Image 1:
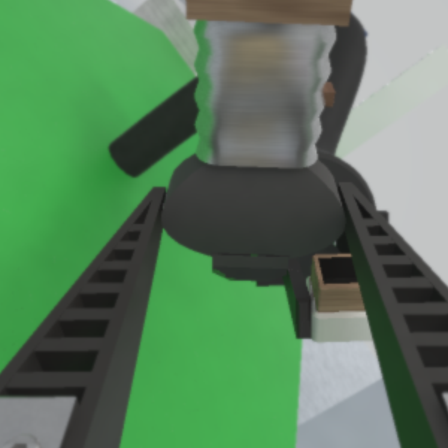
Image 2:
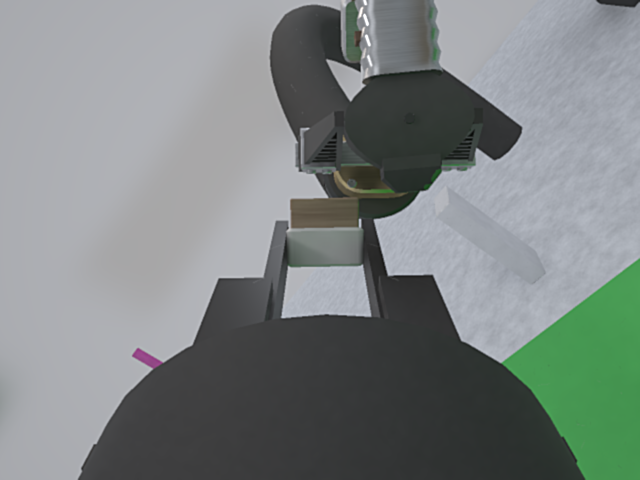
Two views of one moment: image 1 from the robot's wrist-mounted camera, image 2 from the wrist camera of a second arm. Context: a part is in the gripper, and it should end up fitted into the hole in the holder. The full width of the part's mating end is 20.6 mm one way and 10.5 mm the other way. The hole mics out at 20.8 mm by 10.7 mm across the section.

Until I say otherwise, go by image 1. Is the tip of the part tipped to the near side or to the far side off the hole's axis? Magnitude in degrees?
1 degree to the near side

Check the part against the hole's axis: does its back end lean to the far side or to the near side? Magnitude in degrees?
1 degree to the far side

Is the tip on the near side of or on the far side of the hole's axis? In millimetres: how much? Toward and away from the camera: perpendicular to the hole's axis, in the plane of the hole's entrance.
8.1 mm to the near side

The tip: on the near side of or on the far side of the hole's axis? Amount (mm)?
8.1 mm to the near side

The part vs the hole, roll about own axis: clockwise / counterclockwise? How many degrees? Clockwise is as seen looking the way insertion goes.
1 degree clockwise

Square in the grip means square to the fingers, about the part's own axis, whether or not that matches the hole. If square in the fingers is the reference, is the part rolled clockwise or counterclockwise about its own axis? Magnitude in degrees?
0 degrees

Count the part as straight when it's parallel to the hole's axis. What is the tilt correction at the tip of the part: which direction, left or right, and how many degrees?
Right, 4°

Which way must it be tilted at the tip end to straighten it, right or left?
right
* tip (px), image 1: (248, 273)
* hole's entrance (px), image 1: (355, 269)
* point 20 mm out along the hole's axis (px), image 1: (363, 218)
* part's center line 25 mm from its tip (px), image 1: (252, 206)
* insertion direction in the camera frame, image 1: [0.04, 0.84, 0.54]
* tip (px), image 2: (411, 191)
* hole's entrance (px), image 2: (324, 199)
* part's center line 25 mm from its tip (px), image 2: (406, 124)
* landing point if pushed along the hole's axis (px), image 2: (411, 198)
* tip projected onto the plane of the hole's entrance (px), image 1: (248, 279)
